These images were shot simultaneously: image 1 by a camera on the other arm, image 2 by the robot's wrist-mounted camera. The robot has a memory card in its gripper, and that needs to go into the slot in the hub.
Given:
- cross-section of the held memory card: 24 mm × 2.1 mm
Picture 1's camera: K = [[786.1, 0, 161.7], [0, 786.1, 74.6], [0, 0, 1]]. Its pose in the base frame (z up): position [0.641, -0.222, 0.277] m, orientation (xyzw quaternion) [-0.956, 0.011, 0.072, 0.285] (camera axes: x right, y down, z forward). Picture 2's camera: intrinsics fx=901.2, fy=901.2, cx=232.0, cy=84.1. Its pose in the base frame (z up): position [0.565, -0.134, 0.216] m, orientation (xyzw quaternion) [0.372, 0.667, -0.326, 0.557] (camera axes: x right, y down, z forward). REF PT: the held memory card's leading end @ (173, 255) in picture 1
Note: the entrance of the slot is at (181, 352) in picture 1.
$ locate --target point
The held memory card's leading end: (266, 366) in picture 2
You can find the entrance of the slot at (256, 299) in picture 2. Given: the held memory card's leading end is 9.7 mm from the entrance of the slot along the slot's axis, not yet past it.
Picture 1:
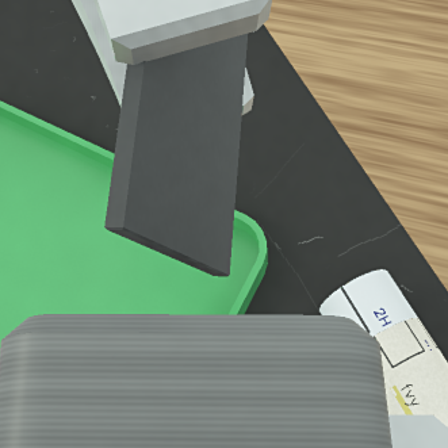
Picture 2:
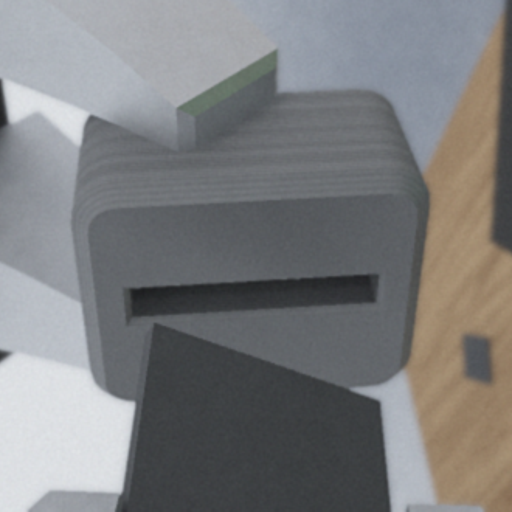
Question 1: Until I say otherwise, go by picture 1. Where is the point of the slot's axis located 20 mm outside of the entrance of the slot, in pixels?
(181, 165)

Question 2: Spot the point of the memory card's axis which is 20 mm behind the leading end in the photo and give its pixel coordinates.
(191, 80)

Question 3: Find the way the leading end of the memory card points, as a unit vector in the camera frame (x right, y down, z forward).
[-0.11, 0.92, -0.38]

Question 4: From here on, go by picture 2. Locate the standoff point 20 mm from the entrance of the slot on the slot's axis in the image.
(277, 466)

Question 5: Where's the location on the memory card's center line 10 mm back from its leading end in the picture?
(264, 465)

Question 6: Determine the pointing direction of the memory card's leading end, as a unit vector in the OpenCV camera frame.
[0.05, -0.60, 0.80]

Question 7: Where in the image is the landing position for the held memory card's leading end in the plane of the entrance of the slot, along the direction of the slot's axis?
(256, 293)

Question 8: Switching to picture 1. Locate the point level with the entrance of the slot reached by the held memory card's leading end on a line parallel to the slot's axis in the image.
(173, 352)

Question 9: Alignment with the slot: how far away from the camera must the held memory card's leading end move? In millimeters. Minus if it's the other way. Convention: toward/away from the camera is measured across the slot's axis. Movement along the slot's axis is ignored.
0

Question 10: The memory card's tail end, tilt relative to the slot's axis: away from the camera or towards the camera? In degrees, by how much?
towards, 7°

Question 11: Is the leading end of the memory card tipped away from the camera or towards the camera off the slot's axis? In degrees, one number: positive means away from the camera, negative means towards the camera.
+7

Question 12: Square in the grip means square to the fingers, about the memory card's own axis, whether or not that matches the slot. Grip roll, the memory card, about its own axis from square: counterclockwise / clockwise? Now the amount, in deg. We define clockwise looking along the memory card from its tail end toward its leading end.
clockwise, 27°

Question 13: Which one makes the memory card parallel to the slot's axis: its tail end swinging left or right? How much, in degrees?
left, 6°

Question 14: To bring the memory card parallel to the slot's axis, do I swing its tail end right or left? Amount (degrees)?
left, 6°

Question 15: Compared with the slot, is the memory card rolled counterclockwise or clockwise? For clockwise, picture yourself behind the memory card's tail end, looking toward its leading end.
clockwise

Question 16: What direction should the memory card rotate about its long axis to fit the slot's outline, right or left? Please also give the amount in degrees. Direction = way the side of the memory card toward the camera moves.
right, 27°

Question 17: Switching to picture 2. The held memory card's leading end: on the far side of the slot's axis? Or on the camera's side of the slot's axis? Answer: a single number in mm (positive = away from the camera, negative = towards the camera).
-1

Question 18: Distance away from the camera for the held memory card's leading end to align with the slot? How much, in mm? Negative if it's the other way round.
+1
